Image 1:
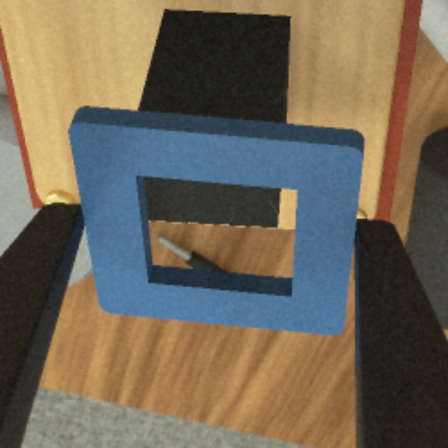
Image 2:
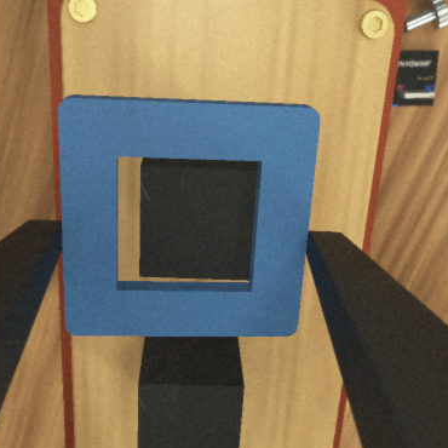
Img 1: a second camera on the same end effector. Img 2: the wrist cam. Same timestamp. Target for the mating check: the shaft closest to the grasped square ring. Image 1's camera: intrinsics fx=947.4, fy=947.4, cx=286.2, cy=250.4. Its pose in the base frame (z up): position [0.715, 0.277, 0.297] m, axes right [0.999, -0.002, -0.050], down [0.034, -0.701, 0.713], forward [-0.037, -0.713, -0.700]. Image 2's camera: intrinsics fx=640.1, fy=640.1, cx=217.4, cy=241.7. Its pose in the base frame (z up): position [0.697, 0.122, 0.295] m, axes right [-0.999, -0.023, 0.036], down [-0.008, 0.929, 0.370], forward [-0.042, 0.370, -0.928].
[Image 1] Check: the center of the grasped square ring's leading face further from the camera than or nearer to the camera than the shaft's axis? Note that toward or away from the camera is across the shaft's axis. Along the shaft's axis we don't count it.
Further
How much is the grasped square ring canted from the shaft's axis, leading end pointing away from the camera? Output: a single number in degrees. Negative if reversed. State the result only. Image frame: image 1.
-1
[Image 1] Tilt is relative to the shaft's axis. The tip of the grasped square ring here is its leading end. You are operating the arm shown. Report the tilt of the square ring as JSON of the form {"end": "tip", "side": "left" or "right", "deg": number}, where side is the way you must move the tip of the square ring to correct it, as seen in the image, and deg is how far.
{"end": "tip", "side": "left", "deg": 3}
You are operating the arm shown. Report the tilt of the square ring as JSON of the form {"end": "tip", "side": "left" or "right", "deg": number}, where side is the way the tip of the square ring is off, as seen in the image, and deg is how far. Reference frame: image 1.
{"end": "tip", "side": "right", "deg": 3}
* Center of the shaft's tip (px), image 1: (210, 174)
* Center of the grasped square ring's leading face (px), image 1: (221, 221)
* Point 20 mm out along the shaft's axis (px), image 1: (197, 256)
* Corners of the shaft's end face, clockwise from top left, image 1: (136, 115), (281, 123), (277, 228), (147, 220)
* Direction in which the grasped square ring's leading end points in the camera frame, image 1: [0.10, -0.72, 0.69]
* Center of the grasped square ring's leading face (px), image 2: (186, 219)
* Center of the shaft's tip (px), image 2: (199, 225)
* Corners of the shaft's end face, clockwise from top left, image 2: (140, 165), (262, 170), (253, 280), (139, 276)
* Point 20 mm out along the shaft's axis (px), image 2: (200, 264)
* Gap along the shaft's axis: 8 mm
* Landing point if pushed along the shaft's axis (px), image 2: (186, 207)
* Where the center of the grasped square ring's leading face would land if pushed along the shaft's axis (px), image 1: (226, 191)
